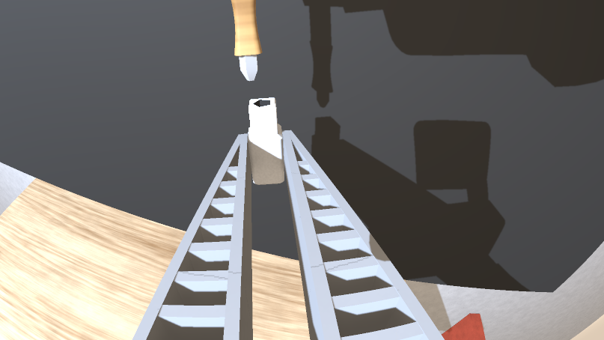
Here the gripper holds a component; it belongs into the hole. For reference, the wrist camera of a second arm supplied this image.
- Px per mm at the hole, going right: 2.9
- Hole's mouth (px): (262, 103)
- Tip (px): (250, 79)
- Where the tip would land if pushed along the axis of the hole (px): (253, 103)
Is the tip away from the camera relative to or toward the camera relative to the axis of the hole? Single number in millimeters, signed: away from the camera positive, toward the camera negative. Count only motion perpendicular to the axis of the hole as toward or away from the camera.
0.6
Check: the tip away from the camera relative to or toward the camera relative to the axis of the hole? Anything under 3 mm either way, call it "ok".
ok
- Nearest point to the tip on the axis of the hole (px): (260, 79)
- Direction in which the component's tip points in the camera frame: [0.07, 0.84, 0.53]
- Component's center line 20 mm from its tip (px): (245, 20)
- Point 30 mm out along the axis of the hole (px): (254, 15)
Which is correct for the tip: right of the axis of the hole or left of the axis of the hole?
Left
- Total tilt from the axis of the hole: 3°
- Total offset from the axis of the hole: 3.1 mm
